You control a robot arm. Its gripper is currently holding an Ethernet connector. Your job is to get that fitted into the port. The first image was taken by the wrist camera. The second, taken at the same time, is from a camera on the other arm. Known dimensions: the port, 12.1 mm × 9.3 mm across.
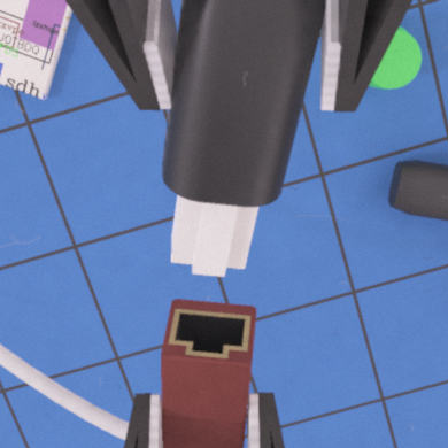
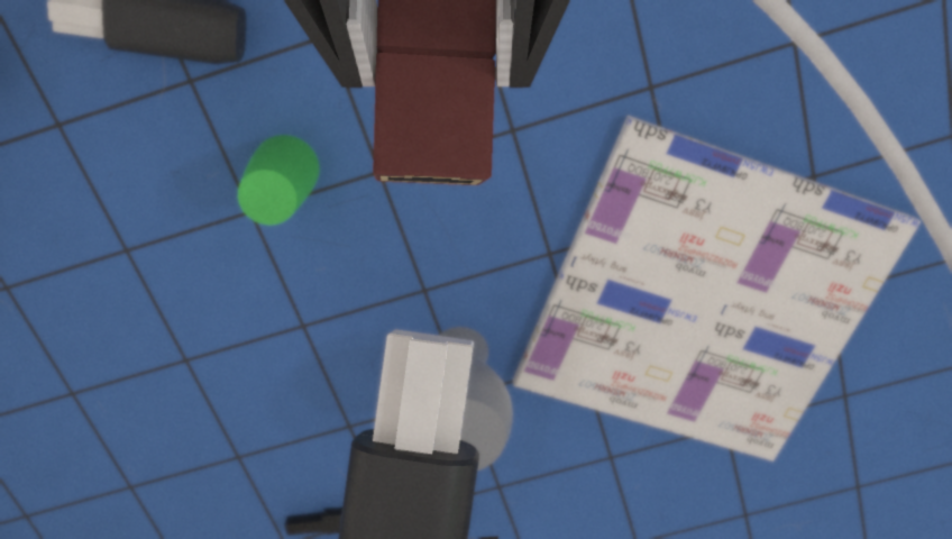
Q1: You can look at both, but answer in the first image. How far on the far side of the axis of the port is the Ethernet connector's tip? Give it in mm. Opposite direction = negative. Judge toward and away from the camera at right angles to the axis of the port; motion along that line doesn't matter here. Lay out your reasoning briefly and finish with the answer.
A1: The first image: tip at [207, 253], port at [210, 329]
The second image: tip at [431, 336], port at [430, 180]
Let g be the gap along the axis, d the offset away from the first image's camera, and s the offset to the right in the first image
s ≈ -1.1 mm
In the first image it looks 12.2 mm out along the axis: 0.71 g + 0.71 d = 12.2
In the second image it looks 21.6 mm out along the axis: 1.0 g + 0.07 d = 21.6
Solving: g = 21.9 mm, d = -4.7 mm
Answer: -4.7
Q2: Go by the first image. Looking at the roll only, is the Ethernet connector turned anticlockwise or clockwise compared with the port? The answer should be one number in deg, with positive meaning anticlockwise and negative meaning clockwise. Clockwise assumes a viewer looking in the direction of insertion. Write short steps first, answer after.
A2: Across its tip, its midline runs from [171, 249] to [243, 256]
Matched to the port, that would run from [171, 246] to [243, 259]
So it's rolled about 7° anticlockwise
Answer: 7
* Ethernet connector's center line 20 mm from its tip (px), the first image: [226, 149]
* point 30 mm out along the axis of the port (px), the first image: [216, 195]
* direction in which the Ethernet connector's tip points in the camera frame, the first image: [-0.18, 0.73, 0.66]
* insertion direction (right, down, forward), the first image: [-0.07, 0.75, 0.66]
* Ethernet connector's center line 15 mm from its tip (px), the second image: [417, 443]
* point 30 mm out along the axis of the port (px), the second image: [423, 387]
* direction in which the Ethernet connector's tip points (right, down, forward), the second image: [0.14, -0.99, -0.02]
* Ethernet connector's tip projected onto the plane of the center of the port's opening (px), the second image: [437, 178]
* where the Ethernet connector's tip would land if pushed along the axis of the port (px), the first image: [203, 348]
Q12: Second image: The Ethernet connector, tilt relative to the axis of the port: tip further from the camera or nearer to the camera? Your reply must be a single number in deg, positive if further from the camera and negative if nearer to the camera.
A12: 1
